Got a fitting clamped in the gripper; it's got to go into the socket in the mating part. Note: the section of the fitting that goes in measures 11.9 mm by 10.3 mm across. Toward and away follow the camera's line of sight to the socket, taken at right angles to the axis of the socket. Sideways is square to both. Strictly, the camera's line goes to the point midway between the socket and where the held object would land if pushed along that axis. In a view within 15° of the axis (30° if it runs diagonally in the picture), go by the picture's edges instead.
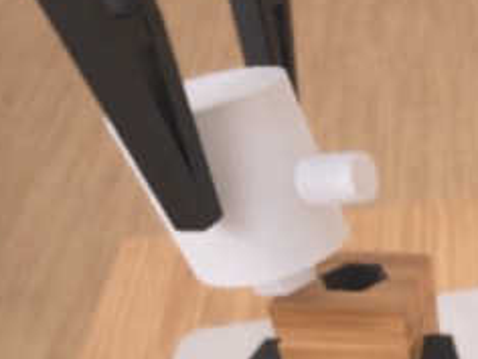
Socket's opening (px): (354, 276)
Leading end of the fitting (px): (288, 279)
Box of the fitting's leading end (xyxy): [259, 264, 315, 295]
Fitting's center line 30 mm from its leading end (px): (200, 101)
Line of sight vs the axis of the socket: 63.8°
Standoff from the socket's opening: 3 mm
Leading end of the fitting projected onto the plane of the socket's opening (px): (291, 294)
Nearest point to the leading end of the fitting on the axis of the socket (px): (351, 262)
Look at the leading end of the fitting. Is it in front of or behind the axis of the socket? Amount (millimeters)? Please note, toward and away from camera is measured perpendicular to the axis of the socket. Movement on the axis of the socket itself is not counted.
In front, 3 mm
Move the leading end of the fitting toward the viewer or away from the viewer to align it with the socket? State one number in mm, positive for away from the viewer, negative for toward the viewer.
3
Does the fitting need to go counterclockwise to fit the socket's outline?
Yes
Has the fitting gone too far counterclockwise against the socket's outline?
No
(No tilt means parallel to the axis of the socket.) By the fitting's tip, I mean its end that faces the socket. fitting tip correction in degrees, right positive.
-10.5
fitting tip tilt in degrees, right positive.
10.5
